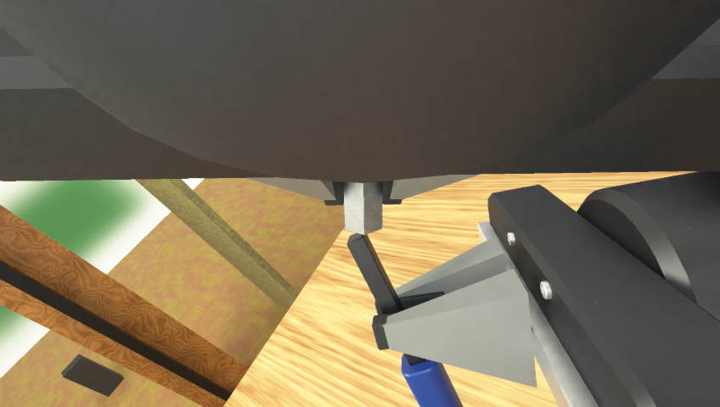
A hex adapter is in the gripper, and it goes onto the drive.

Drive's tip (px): (355, 236)
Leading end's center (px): (363, 224)
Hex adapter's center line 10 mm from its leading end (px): (362, 197)
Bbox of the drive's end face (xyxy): [347, 230, 363, 242]
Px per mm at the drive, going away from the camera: 1.0
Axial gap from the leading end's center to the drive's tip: 2.9 mm
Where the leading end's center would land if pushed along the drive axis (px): (367, 232)
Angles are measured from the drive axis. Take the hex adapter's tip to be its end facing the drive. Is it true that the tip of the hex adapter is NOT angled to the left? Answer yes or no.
no
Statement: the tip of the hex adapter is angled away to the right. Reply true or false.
false
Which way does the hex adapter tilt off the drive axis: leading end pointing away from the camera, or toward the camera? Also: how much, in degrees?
Away, 15°
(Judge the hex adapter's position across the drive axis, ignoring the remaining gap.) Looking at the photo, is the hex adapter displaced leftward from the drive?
No
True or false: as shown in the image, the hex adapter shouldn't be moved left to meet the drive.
False
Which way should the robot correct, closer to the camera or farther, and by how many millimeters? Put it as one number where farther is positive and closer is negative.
+2.1 mm
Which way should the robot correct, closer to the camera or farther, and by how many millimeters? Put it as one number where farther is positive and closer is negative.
+2.1 mm
